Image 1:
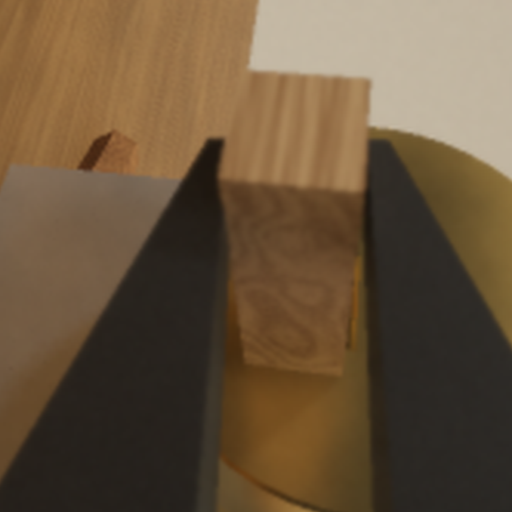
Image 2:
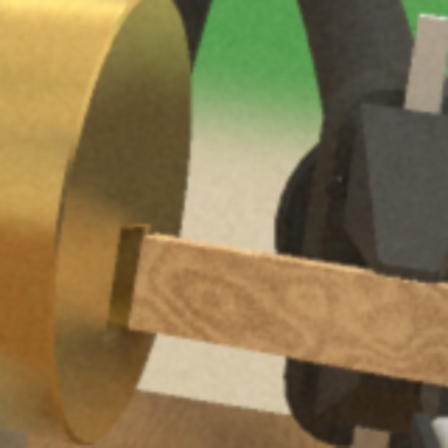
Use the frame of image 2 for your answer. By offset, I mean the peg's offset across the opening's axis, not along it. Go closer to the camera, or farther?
Closer.
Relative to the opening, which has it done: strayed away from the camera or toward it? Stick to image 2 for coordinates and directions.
away
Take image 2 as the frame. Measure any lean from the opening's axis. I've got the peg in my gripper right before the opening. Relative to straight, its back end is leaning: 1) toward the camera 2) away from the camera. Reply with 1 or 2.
2
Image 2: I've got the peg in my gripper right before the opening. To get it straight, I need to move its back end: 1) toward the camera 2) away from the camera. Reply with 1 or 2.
1
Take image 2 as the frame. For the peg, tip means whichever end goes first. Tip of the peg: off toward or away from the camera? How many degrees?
Toward, 6°
